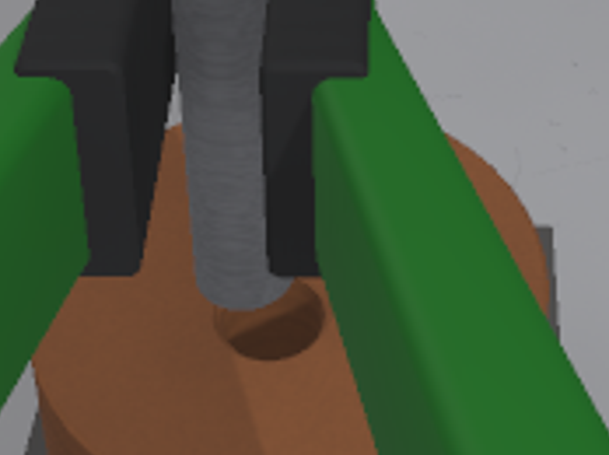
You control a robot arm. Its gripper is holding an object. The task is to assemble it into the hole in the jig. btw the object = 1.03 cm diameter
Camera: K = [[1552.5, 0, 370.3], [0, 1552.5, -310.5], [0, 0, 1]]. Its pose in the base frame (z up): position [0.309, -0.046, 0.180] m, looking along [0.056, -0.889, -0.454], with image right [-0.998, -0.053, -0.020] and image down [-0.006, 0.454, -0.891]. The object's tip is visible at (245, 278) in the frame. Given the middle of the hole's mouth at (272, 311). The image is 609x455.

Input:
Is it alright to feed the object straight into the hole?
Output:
No. Move the object 0.0025 m right and 0.0025 m away from the camera. Then slide it straight in.
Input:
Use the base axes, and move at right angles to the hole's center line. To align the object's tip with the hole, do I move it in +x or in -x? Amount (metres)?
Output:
0.0020 m -x
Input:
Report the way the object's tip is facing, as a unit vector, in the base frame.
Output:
[0.01, 0.01, -1.00]
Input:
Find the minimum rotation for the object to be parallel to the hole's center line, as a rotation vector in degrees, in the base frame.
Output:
[0, 0, 0]
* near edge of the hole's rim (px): (275, 355)
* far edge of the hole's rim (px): (268, 271)
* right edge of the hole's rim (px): (324, 306)
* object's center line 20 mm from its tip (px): (236, 130)
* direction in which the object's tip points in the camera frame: [0.01, 0.89, 0.45]
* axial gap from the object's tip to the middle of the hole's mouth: 0.0081 m
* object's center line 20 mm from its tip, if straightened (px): (234, 130)
